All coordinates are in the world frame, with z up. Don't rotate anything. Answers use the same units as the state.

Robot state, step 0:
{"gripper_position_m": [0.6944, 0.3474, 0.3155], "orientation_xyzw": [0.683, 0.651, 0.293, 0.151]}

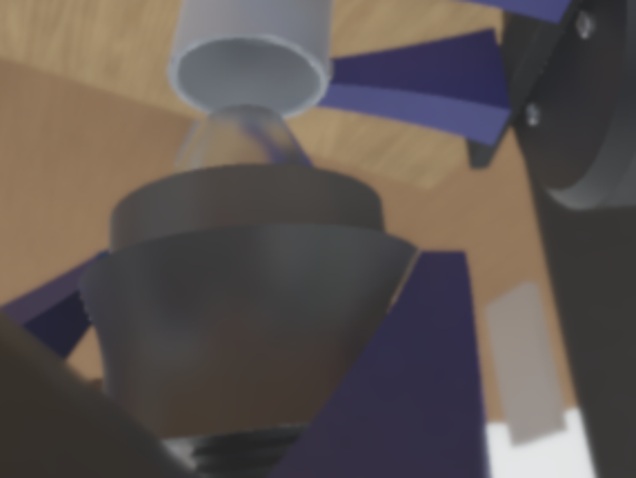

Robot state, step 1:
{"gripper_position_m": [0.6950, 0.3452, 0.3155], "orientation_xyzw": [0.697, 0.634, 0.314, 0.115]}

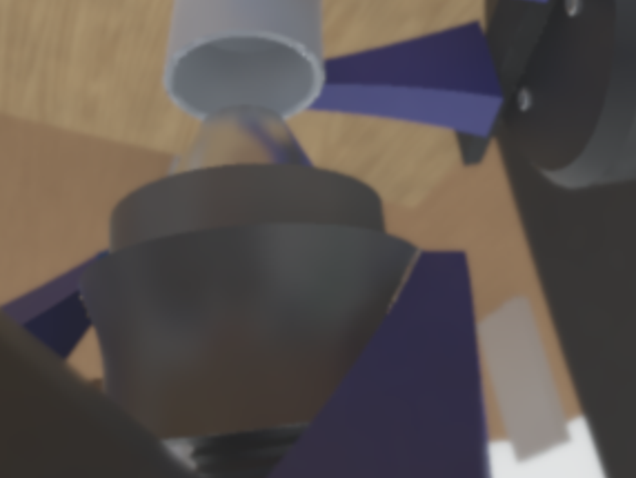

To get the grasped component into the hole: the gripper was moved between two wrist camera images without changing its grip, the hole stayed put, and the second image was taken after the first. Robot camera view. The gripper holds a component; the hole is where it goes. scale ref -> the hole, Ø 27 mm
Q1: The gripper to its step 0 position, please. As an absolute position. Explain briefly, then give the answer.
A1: Now at [0.6950, 0.3452, 0.3155]
Move by [-0.0006, 0.0022, 0.0000]
x: 0.6950 - 0.0006 = 0.6944
y: 0.3452 + 0.0022 = 0.3474
z: 0.3155 + 0.0000 = 0.3155
Answer: [0.6944, 0.3474, 0.3155]

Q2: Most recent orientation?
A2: [0.697, 0.634, 0.314, 0.115]

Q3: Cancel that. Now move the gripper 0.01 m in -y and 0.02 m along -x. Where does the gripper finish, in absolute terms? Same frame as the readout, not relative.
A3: [0.6750, 0.3352, 0.3155]
